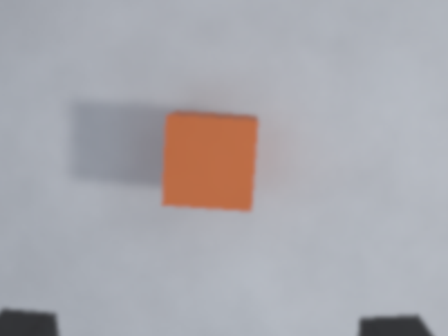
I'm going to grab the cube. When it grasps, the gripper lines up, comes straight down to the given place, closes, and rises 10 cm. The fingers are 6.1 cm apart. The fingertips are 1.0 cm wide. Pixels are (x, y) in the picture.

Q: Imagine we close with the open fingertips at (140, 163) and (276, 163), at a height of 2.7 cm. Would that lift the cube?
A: Yes
